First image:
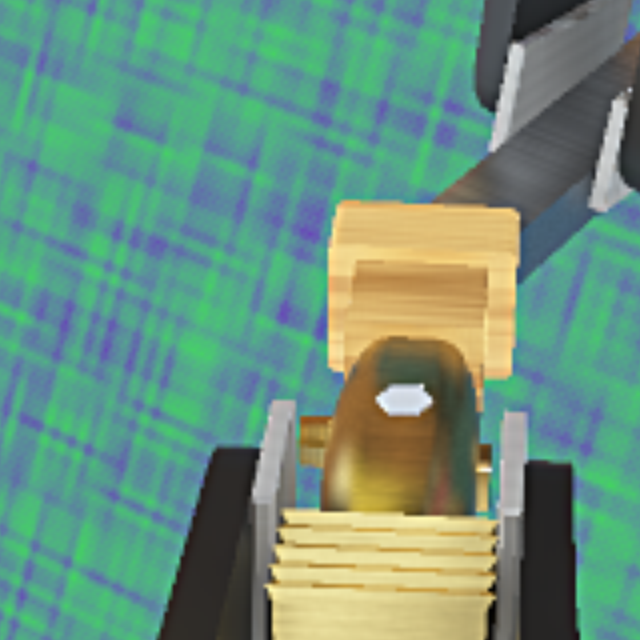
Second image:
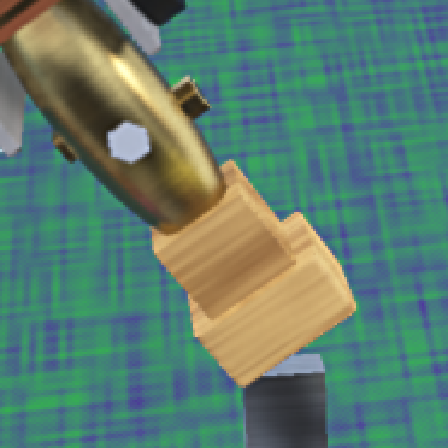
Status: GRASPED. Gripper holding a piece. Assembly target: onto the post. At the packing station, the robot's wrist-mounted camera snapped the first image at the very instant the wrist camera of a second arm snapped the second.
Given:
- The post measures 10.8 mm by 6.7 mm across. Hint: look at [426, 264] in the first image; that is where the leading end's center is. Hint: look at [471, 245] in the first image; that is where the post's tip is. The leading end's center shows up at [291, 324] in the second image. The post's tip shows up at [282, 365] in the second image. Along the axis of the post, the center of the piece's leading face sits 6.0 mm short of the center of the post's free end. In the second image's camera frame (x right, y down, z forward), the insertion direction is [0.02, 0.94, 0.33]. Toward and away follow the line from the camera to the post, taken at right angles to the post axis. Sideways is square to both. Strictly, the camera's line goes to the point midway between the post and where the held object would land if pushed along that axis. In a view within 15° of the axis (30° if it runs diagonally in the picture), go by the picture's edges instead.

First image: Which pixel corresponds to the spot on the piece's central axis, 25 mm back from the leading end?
[410, 396]
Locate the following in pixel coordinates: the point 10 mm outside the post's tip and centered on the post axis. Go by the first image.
[413, 295]
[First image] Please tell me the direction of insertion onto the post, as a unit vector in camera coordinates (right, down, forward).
[0.57, -0.47, 0.67]
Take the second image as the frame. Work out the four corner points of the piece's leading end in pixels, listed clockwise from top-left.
[229, 336], [339, 261], [359, 311], [240, 391]
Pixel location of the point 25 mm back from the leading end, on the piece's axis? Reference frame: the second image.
[177, 185]
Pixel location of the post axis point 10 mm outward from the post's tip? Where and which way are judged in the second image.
[279, 294]
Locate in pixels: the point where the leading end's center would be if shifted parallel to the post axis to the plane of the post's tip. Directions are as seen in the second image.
[293, 366]
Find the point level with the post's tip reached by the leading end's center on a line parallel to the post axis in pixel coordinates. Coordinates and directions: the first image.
[461, 235]
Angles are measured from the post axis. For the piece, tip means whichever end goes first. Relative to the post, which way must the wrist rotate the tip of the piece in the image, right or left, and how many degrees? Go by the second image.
Left, 33 degrees
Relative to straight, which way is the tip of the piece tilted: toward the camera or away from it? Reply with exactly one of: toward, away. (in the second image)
away
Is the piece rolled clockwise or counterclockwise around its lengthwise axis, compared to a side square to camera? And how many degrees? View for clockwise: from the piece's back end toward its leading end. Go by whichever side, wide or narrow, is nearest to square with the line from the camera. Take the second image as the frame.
11 deg clockwise
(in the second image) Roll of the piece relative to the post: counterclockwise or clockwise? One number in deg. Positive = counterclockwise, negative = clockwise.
0
